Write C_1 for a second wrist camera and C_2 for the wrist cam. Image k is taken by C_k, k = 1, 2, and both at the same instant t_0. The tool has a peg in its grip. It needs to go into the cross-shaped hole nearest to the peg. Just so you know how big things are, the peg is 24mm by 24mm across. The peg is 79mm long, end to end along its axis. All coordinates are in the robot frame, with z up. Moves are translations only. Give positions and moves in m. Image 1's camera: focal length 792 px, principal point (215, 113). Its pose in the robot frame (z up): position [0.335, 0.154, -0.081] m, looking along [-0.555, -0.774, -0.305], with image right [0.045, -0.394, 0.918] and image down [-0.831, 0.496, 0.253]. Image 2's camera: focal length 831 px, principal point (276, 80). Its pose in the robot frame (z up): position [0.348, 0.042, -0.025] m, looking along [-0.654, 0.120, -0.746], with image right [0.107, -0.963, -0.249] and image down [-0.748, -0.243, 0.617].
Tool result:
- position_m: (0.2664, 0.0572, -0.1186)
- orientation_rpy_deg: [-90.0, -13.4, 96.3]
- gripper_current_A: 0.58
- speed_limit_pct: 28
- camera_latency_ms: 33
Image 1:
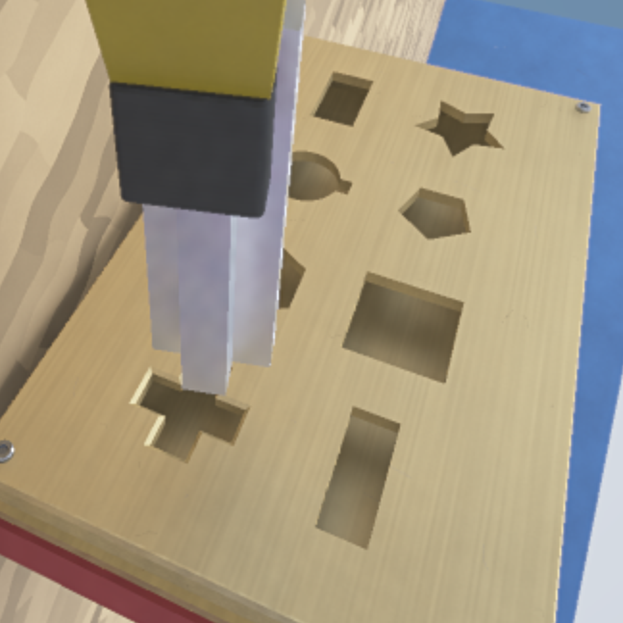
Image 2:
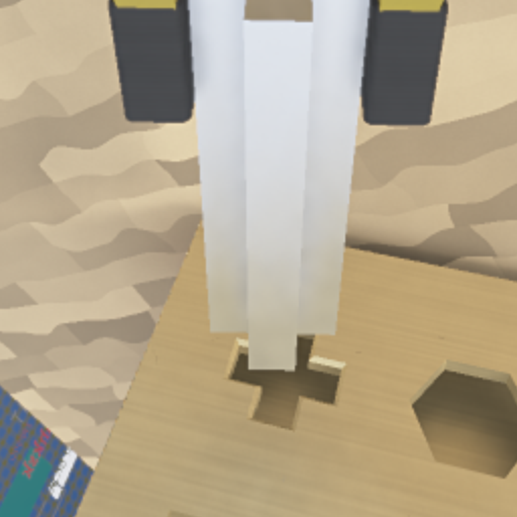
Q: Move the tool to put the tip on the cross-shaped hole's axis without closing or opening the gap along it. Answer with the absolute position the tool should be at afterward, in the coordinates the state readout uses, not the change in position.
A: (0.2665, 0.0561, -0.1252)
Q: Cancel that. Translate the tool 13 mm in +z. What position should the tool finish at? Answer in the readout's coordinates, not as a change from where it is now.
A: (0.2664, 0.0572, -0.1056)
